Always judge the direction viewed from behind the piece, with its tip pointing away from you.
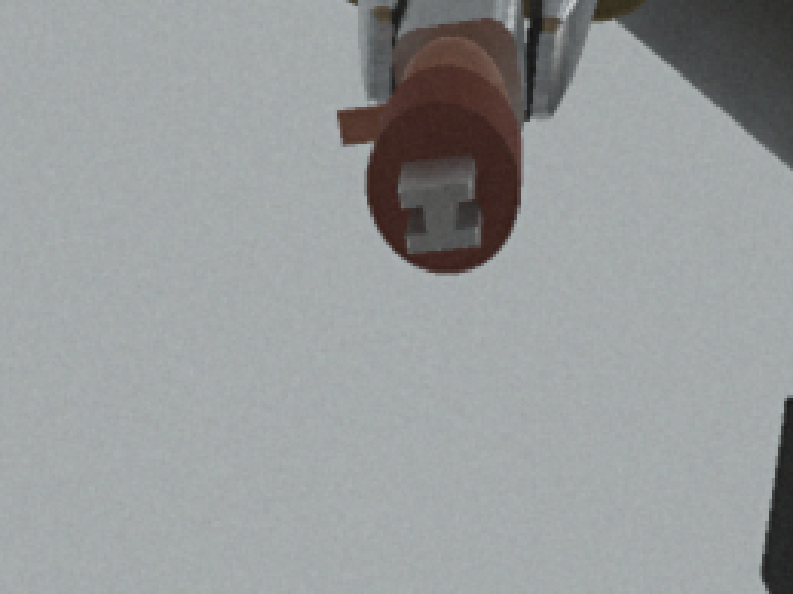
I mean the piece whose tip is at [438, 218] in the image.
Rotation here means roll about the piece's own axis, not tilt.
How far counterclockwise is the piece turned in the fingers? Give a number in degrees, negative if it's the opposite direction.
-12
